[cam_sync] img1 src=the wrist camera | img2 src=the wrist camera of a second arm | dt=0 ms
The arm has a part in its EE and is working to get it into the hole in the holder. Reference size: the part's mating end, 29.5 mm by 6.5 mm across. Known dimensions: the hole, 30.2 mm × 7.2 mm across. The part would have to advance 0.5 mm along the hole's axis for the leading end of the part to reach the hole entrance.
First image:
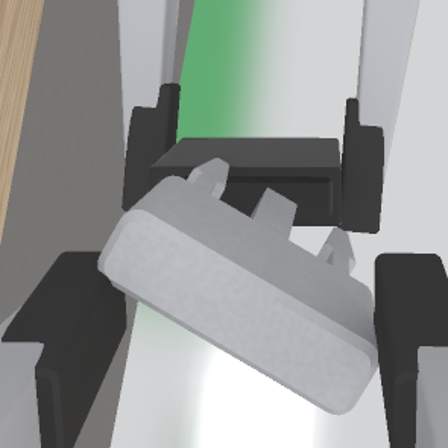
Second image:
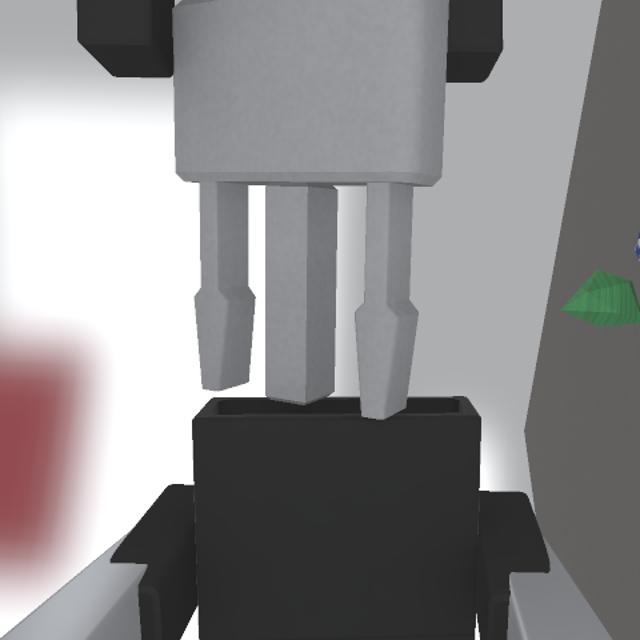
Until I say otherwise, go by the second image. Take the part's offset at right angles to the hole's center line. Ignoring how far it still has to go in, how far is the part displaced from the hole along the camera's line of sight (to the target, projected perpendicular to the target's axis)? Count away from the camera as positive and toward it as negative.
+2.6 mm
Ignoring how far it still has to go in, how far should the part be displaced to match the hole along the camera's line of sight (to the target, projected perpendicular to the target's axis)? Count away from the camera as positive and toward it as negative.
-2.6 mm
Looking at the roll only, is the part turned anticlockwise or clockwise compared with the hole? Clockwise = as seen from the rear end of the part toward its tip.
clockwise
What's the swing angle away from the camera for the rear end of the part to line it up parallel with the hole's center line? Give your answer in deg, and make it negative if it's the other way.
1
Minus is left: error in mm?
-4.8 mm
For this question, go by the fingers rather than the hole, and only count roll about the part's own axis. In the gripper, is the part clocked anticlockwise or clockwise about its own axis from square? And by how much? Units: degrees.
clockwise, 30 degrees
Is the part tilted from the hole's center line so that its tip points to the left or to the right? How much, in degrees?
left, 1 degree
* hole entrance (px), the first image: (244,196)
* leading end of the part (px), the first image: (273,211)
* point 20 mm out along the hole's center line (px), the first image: (230,230)
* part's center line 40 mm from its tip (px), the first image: (244,293)
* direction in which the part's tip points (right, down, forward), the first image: [0.07, -0.06, 1.00]
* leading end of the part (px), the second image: (300,397)
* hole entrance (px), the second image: (339,406)
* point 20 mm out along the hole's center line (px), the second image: (339,240)
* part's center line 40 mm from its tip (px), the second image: (303,61)
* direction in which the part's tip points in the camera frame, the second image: [-0.03, 0.99, 0.16]
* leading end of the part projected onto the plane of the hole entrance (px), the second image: (300,401)
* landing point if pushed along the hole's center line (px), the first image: (273,210)
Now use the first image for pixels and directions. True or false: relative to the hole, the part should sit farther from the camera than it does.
False
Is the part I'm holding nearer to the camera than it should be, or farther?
It's farther than it should be.
